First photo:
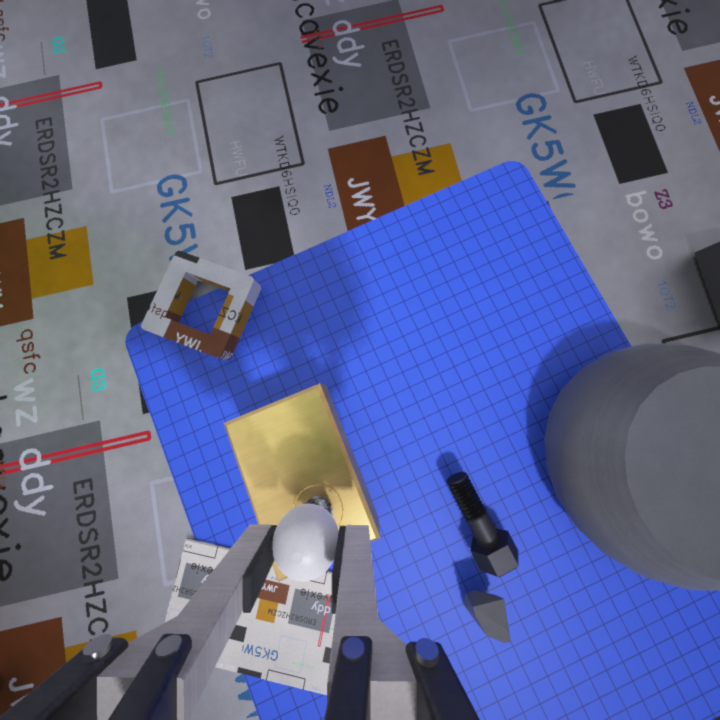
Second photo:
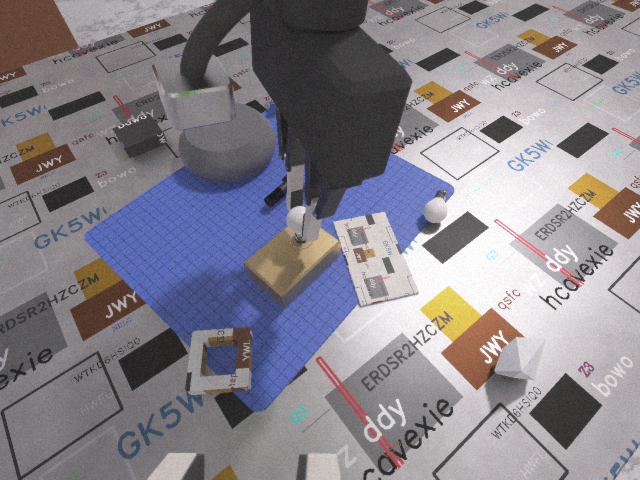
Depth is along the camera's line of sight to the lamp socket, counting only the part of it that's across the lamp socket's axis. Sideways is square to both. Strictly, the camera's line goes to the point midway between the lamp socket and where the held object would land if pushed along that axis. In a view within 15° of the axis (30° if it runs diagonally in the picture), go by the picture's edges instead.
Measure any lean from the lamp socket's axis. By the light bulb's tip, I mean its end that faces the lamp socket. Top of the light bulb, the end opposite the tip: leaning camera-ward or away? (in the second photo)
Camera-ward
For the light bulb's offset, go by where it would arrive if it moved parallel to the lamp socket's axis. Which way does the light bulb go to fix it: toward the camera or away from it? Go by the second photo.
Toward the camera, 1.4 mm.
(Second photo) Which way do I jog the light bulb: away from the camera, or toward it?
toward
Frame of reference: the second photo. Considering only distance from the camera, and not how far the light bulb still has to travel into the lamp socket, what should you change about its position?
Move it closer to the camera
